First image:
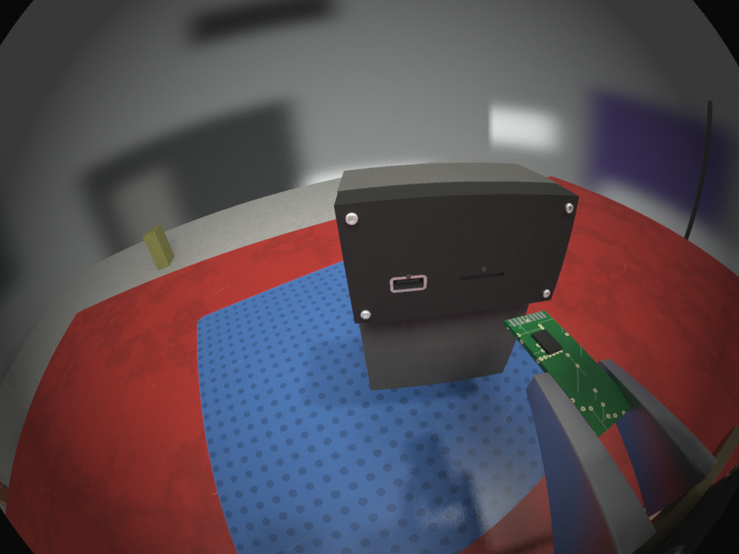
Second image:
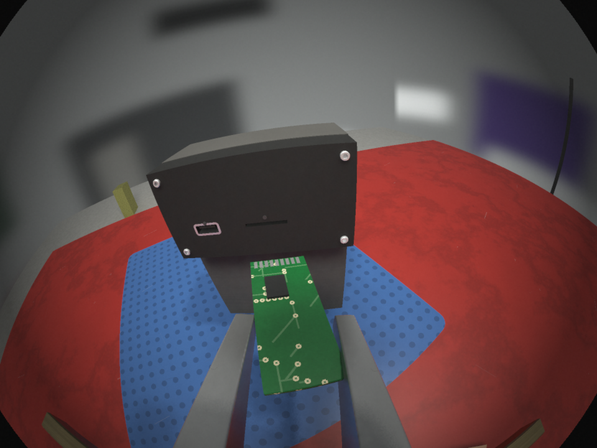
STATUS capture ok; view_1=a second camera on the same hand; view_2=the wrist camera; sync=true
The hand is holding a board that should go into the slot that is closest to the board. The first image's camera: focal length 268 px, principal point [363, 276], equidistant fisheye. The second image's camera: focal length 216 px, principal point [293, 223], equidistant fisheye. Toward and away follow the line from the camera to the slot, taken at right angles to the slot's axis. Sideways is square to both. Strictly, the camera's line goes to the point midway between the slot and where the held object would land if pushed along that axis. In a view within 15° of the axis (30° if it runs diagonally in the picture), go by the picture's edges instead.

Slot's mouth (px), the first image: [482, 276]
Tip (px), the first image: [524, 316]
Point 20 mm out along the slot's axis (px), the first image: [500, 307]
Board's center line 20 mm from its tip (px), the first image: [559, 353]
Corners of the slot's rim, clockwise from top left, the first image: [459, 277], [504, 272], [503, 276], [459, 280]
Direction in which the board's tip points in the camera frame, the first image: [-0.19, -0.49, 0.85]
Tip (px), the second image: [277, 260]
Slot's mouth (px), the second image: [266, 223]
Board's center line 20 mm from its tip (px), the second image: [285, 299]
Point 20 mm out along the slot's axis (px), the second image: [261, 250]
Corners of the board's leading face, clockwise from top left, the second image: [250, 262], [303, 255], [303, 258], [250, 265]
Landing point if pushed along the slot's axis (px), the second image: [280, 221]
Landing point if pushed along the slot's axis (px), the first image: [497, 274]

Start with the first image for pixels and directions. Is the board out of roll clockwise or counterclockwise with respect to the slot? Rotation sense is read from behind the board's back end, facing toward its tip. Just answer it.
Clockwise

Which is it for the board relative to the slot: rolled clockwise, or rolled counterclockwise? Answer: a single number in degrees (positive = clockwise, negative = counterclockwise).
7

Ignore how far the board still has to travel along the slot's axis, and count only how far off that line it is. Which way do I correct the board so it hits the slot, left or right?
left

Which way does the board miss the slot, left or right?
right

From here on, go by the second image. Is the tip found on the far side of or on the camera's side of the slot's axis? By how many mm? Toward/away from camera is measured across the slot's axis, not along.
2.3 mm to the camera's side

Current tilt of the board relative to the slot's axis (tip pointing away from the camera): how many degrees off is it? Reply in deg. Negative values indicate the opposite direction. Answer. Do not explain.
6
